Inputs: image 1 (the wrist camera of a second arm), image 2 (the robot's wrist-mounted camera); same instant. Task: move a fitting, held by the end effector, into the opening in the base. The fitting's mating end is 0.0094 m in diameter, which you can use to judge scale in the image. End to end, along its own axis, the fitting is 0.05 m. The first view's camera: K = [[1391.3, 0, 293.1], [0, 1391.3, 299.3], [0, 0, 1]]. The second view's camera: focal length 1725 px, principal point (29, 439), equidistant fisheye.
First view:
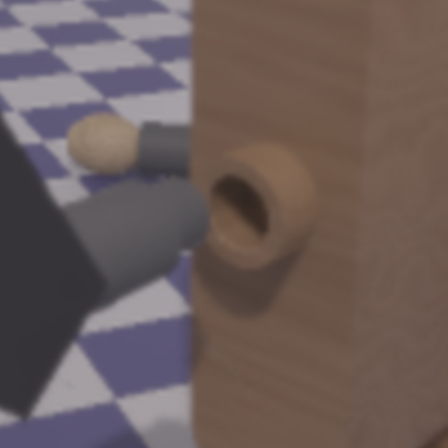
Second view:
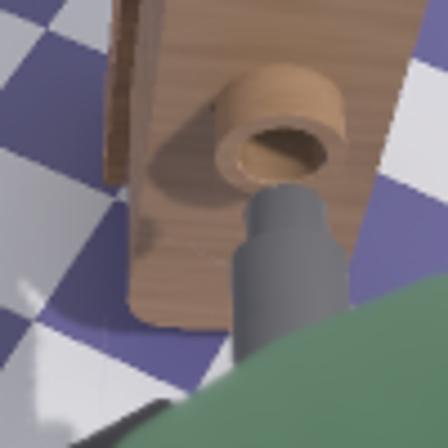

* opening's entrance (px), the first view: (237, 213)
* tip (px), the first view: (183, 211)
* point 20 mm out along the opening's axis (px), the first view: (135, 262)
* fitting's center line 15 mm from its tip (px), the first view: (101, 249)
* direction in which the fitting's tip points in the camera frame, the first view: [0.61, -0.35, 0.72]
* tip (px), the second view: (285, 207)
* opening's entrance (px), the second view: (281, 157)
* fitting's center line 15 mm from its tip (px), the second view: (292, 316)
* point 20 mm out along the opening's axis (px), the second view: (289, 295)
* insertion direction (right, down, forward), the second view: [0.04, -0.87, 0.49]
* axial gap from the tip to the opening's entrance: 10.3 mm
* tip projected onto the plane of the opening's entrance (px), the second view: (281, 138)
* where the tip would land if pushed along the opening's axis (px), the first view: (234, 188)

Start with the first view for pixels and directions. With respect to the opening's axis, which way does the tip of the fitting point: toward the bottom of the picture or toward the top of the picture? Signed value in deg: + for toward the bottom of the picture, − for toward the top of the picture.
0

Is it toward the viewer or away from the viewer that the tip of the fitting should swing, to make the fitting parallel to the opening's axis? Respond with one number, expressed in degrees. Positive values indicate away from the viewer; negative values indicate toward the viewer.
0

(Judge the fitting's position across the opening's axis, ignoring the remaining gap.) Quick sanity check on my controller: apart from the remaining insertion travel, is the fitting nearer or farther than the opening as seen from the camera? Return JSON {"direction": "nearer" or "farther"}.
{"direction": "nearer"}

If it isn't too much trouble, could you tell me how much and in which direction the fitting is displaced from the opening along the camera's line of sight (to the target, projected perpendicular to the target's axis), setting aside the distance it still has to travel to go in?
1.6 mm toward the camera
